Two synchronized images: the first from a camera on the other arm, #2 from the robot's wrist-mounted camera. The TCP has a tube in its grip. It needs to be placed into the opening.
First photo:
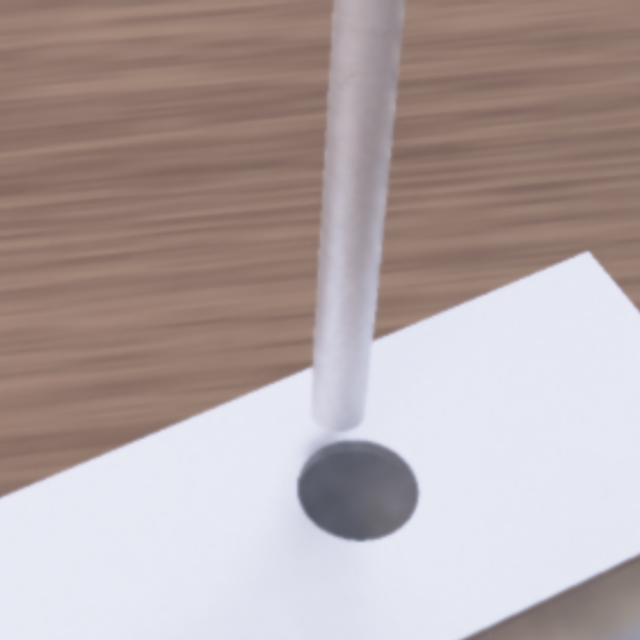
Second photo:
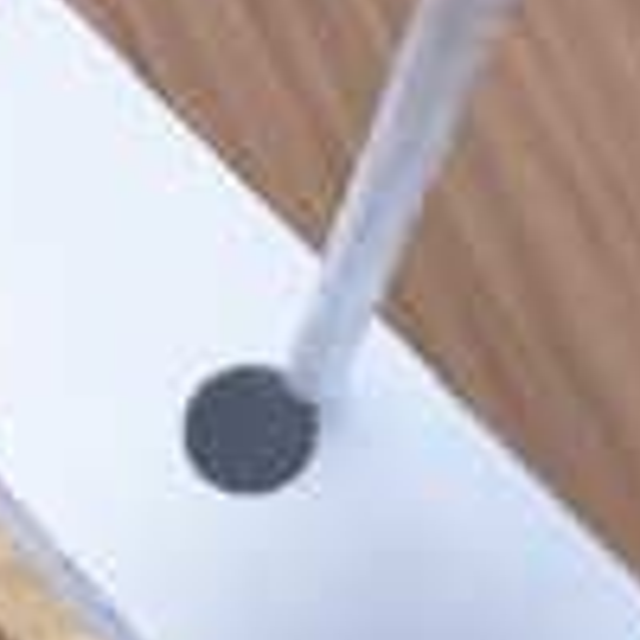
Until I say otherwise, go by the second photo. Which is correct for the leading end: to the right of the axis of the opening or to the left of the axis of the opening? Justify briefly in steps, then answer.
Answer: Leading end at (313, 374), opening at (250, 428)
Gap along the axis ≈ 3.8 mm
Pushed straight in, it lands at (313, 389)
Its miss has a component of 63.0 px to the right
Scale that way ≈ 12.17 px/mm
Offset = 63.0 / 12.17 = 5.2 mm
So: right
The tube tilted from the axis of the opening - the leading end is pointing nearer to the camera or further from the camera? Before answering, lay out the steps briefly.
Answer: Leading end at (313, 374)
50 mm back along its center line: (430, 86)
If it were straight, that would be at (323, 122)
The difference has a component of 39.7 px further from the camera
At about 14.64 px/mm, that's 39.7 / 14.64 = 2.7 mm
Its rear end leans asin(2.7 / 50) = 3° that way, so its leading end points nearer to the camera
So: nearer
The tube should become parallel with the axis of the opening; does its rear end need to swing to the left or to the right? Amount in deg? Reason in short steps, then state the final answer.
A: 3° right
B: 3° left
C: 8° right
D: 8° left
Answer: Leading end at (313, 374)
50 mm back along its center line: (430, 86)
If it were straight, that would be at (323, 122)
The difference has a component of 108.4 px to the right
At about 16.08 px/mm, that's 108.4 / 16.08 = 6.7 mm
Its rear end leans asin(6.7 / 50) = 8° that way, so its leading end points to the left
So: D
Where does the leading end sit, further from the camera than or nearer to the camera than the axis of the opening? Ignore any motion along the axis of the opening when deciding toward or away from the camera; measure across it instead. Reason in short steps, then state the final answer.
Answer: The second photo: leading end at (313, 374), opening at (250, 428)
The first photo: leading end at (337, 412), opening at (357, 489)
Let g be the gap along the axis, d the offset away from the second photo's camera, and s the offset to the right in the second photo
s ≈ 5.2 mm
In the second photo it looks 4.1 mm out along the axis: 0.29 g + 0.96 d - 0.04 s = 4.1
In the first photo it looks 6.6 mm out along the axis: 0.57 g + 0.07 d + 0.82 s = 6.6
Solving: g = 3.7 mm, d = 3.4 mm
So: further
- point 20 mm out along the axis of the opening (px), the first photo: (380, 348)
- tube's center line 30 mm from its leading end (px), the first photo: (359, 127)
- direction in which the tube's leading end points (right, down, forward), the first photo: [0.00, 0.59, 0.80]
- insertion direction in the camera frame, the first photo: [-0.02, 0.47, 0.88]
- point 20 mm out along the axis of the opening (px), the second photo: (246, 350)
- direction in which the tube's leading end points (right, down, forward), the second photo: [-0.15, 0.49, 0.86]
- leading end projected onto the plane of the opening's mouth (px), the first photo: (334, 437)
